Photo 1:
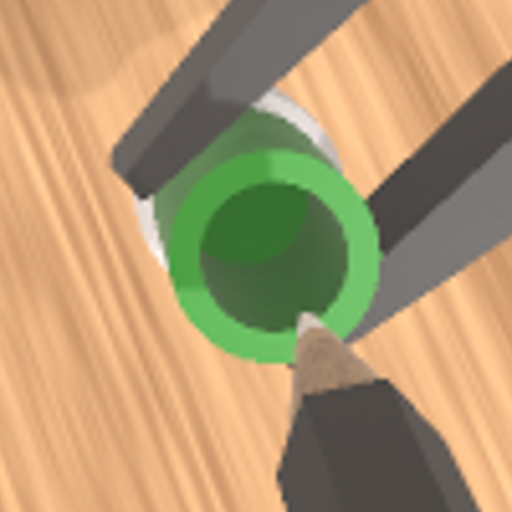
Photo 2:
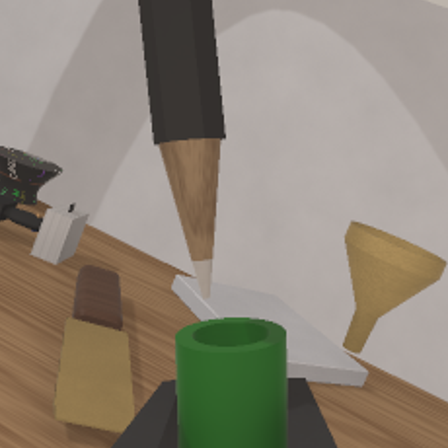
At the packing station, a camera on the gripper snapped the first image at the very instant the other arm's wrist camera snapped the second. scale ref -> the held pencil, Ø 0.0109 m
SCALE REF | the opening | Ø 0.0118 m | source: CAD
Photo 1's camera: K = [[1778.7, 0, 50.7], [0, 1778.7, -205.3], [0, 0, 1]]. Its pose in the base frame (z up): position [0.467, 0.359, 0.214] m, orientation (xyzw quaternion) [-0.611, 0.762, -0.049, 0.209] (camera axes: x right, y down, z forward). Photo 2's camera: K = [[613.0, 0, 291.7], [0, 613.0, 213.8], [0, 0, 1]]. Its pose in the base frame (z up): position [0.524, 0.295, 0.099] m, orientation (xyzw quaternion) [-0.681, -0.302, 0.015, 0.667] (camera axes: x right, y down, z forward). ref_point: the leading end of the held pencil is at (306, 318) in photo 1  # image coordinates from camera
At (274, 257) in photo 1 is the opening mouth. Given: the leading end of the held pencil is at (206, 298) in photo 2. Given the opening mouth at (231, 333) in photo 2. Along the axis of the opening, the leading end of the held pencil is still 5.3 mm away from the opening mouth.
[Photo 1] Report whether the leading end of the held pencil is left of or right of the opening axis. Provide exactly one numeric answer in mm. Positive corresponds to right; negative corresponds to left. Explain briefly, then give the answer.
Leading end at (306, 318), opening at (274, 257)
Gap along the axis ≈ 5.3 mm
Pushed straight in, it lands at (296, 301)
Its miss has a component of 22.2 px right
Scale that way ≈ 12.61 px/mm
Offset = 22.2 / 12.61 = 1.8 mm
Final answer: 1.8

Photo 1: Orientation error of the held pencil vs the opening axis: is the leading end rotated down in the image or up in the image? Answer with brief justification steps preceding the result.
Leading end at (306, 318)
20 mm back along its center line: (349, 431)
If it were straight, that would be at (348, 397)
The difference has a component of 34.5 px down in the image
At about 15.55 px/mm, that's 34.5 / 15.55 = 2.2 mm
Its back end leans asin(2.2 / 20) = 6° that way, so its leading end points up in the image
Final answer: up

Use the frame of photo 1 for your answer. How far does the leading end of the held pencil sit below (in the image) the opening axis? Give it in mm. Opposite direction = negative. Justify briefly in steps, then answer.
Leading end at (306, 318), opening at (274, 257)
Gap along the axis ≈ 5.3 mm
Pushed straight in, it lands at (296, 301)
Its miss has a component of 44.3 px down in the image
Scale that way ≈ 12.72 px/mm
Offset = 44.3 / 12.72 = 3.5 mm
Final answer: 3.5
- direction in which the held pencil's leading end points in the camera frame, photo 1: [0.00, -0.07, 1.00]
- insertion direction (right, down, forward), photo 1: [0.00, 0.04, 1.00]
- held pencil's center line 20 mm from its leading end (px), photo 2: (192, 167)
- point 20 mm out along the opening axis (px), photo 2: (228, 202)
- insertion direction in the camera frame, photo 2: [0.01, 0.99, 0.12]
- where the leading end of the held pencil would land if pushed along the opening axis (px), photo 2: (207, 331)

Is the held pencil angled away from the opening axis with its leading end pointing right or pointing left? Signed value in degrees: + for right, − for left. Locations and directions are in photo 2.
5

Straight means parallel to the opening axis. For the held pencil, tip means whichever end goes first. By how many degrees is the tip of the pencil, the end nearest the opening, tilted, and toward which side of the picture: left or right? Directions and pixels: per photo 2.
5° to the right
